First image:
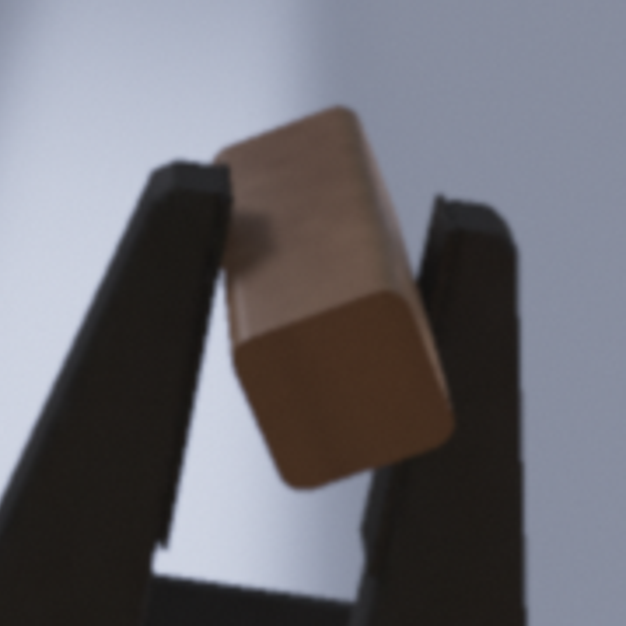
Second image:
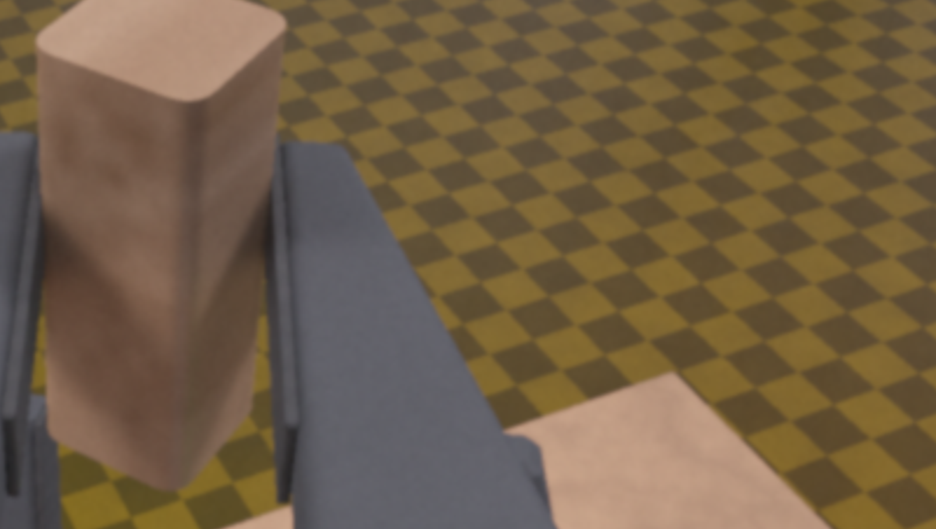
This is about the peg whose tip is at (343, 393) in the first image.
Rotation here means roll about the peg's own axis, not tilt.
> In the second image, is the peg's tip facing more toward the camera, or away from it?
Away
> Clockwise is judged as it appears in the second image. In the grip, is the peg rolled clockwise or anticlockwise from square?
Clockwise
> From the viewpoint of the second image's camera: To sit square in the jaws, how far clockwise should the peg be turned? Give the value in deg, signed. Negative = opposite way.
-31
